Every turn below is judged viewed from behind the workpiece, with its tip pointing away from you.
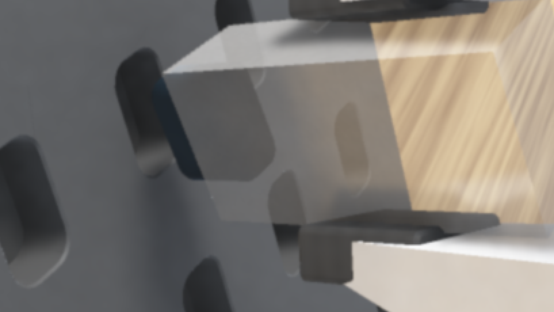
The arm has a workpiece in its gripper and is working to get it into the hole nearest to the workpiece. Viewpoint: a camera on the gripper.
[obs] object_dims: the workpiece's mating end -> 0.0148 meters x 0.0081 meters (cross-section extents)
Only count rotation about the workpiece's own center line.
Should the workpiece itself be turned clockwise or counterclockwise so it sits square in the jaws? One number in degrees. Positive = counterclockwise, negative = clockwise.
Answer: -26
